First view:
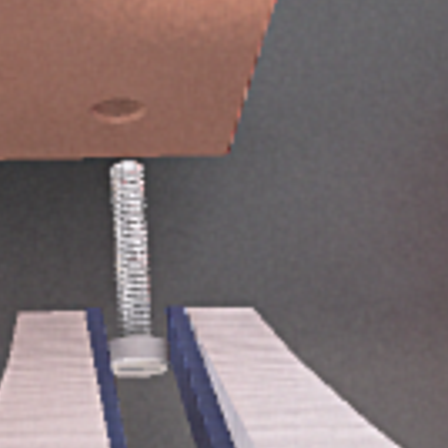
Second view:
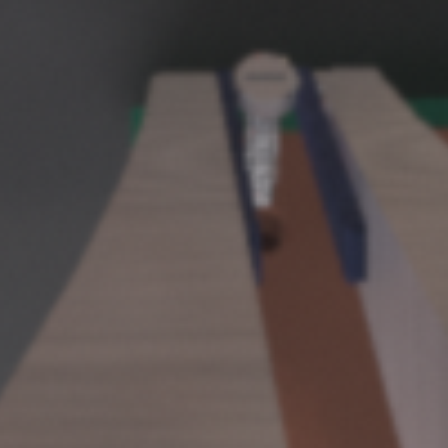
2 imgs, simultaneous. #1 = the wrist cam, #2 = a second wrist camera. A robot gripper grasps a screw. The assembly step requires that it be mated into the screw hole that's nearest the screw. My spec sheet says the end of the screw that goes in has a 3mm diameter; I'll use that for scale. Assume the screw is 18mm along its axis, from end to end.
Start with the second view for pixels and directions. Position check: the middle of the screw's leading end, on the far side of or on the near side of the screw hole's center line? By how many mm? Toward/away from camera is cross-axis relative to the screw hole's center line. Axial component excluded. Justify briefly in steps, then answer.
The second view: leading end at (258, 194), screw hole at (262, 228)
The first view: leading end at (126, 167), screw hole at (118, 111)
Let g be the gap along the axis, d the offset away from the second view's camera, and s the offset to the right in the second view
s ≈ -0.6 mm
In the second view it looks 3.1 mm out along the axis: 0.52 g + 0.85 d = 3.1
In the first view it looks 5.2 mm out along the axis: 0.91 g + 0.4 d - 0.08 s = 5.2
Solving: g = 5.6 mm, d = 0.3 mm
Final answer: Far side, 0.3 mm
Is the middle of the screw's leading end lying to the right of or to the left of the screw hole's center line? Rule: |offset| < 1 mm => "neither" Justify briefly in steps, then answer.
Leading end at (258, 194), screw hole at (262, 228)
Gap along the axis ≈ 5.4 mm
Pushed straight in, it lands at (256, 225)
Its miss has a component of 6.1 px left
Scale that way ≈ 10.0 px/mm
Offset = 6.1 / 10.0 = 0.6 mm
Final answer: neither
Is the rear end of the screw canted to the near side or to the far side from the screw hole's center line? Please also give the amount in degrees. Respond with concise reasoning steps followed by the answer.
Leading end at (258, 194)
10 mm back along its center line: (262, 133)
If it were straight, that would be at (262, 133)
The difference has a component of 0.0 px to the far side
At about 9.06 px/mm, that's 0.0 / 9.06 = 0.0 mm
Its rear end leans asin(0.0 / 10) = 0° that way
Final answer: 0°
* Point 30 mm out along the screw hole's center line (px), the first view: (135, 442)
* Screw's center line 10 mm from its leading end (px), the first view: (132, 273)
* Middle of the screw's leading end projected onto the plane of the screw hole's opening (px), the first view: (123, 112)
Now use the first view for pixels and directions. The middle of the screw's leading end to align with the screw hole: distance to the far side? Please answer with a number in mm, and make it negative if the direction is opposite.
-0.5
